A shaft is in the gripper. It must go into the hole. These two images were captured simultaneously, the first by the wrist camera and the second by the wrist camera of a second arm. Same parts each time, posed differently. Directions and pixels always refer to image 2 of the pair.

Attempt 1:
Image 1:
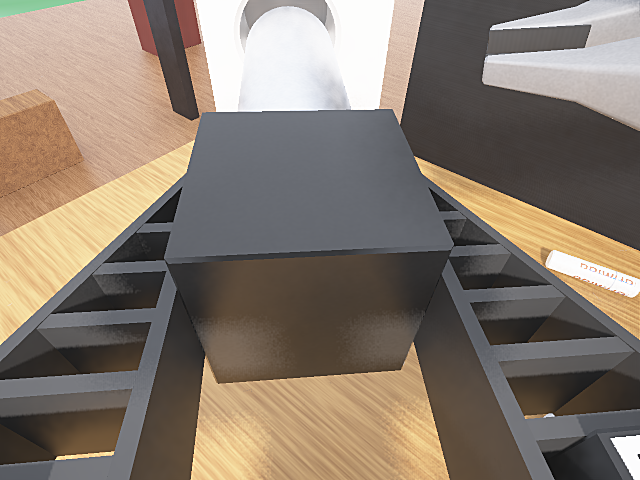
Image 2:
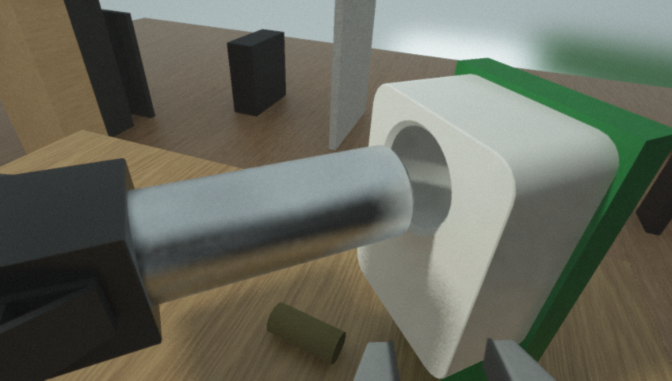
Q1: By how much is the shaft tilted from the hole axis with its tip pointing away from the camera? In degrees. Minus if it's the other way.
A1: 0
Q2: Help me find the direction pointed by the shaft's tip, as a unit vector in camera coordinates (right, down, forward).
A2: [0.91, -0.20, 0.35]
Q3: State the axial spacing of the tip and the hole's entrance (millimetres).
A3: 8.5

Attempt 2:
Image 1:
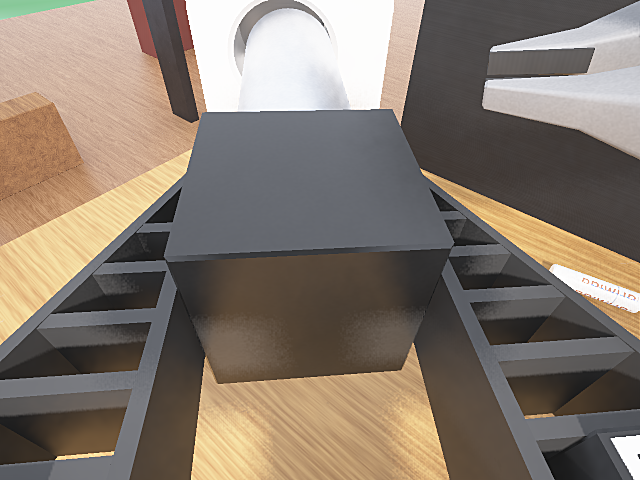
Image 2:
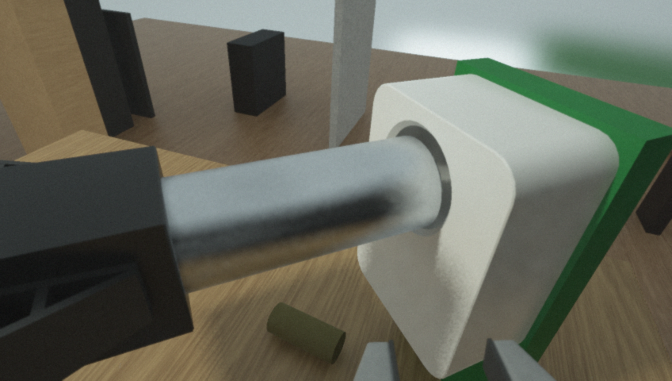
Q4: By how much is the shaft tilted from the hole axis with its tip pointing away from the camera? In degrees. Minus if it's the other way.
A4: 0
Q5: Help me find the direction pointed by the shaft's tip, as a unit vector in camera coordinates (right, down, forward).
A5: [0.91, -0.20, 0.35]
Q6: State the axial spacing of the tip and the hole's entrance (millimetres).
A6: 0.2

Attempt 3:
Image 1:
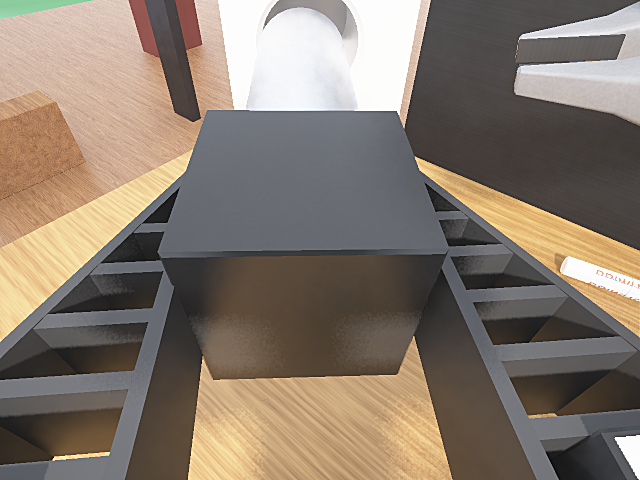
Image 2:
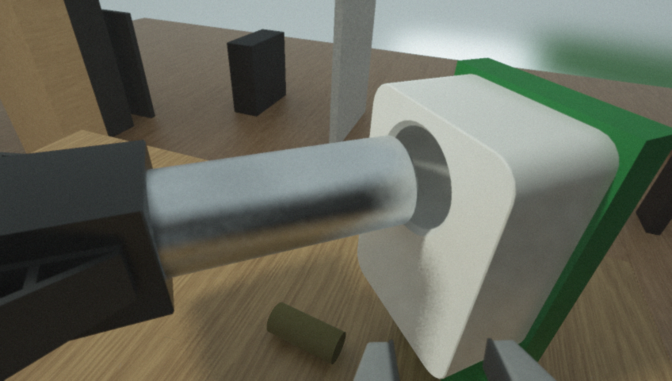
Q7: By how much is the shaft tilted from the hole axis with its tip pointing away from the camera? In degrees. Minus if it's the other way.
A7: -2
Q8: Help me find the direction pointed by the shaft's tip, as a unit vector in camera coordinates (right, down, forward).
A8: [0.93, -0.17, 0.32]
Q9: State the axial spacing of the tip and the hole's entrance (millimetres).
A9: 3.9

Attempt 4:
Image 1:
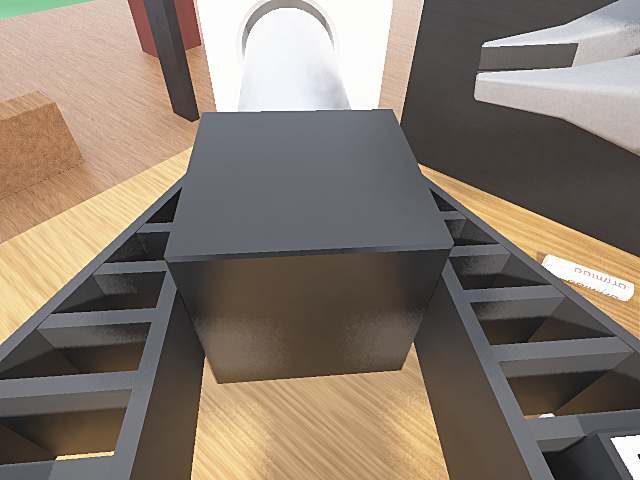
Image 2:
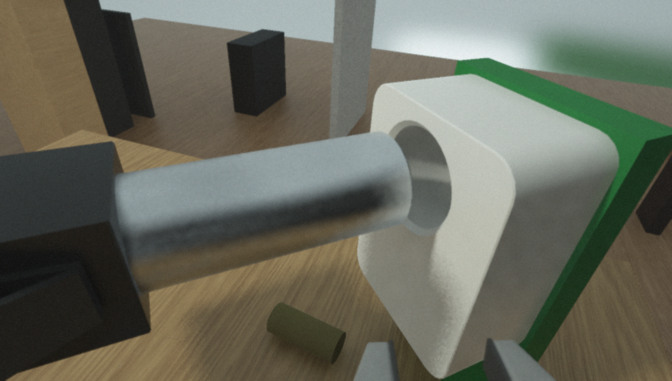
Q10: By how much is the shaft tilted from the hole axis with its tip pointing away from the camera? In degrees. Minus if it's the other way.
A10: 0
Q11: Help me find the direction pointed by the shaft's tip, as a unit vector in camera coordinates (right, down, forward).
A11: [0.91, -0.20, 0.35]
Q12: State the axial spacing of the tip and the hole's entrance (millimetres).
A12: 9.9

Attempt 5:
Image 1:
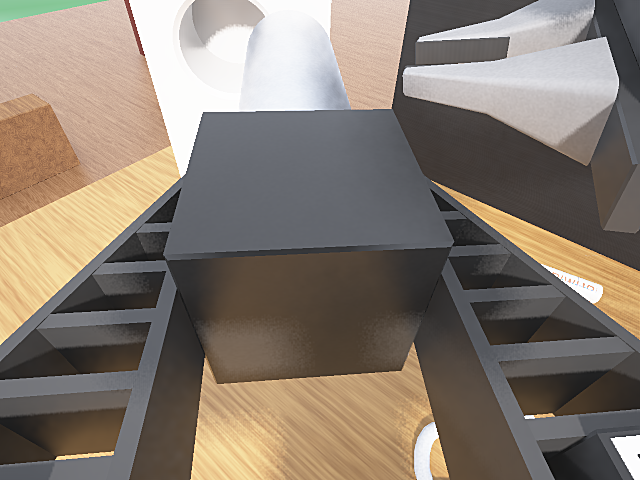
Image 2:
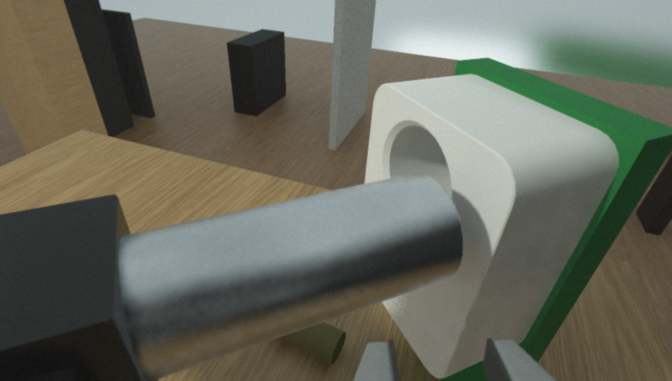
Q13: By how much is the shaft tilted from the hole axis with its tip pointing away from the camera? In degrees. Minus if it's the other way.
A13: 0
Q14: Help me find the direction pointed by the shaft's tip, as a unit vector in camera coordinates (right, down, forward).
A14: [0.91, -0.20, 0.35]
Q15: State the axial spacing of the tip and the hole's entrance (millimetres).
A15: 9.3
